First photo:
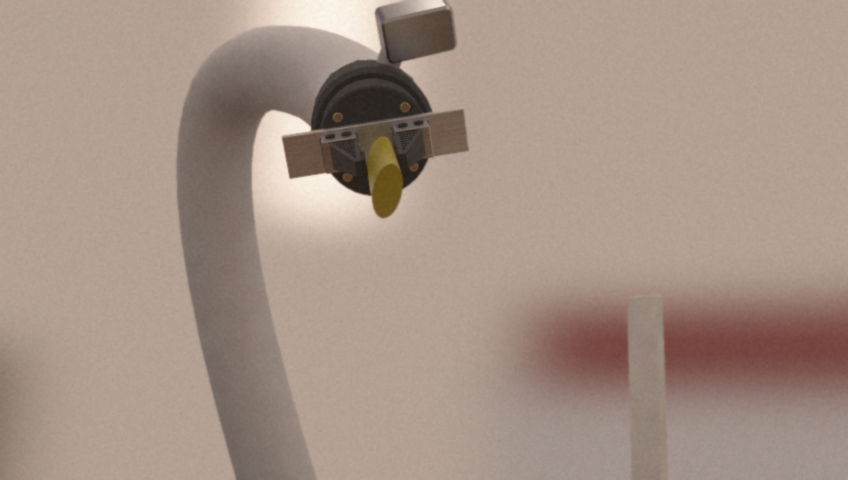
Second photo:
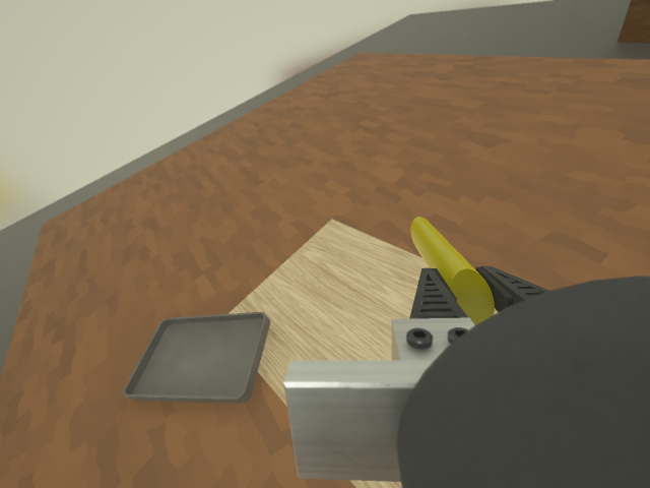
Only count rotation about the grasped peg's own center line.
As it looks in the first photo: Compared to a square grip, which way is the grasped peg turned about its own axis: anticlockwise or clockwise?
Clockwise
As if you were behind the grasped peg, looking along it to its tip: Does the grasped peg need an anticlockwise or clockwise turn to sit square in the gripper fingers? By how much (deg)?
19.4° clockwise
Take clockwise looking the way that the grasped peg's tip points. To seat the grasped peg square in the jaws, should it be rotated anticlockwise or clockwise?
Clockwise
